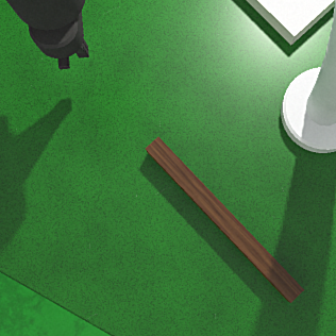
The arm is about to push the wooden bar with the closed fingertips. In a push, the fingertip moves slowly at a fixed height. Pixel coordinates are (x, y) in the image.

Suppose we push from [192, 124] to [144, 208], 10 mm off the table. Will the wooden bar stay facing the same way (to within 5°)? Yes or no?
No
